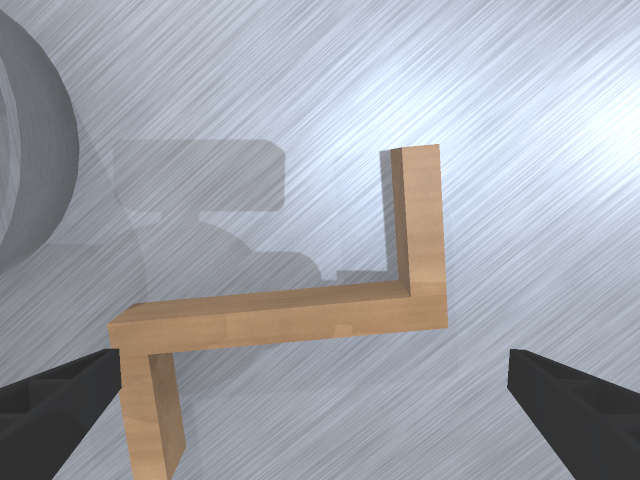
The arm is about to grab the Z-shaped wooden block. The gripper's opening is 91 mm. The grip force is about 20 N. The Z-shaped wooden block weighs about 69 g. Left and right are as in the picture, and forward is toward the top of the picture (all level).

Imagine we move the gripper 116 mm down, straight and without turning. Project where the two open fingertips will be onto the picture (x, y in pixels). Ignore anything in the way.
(219, 264) and (411, 264)

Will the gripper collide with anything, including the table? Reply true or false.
true

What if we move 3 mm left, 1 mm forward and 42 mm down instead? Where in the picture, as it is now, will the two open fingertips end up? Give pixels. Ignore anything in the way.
(165, 308) and (448, 308)

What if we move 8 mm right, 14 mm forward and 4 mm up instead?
(147, 316) and (556, 317)
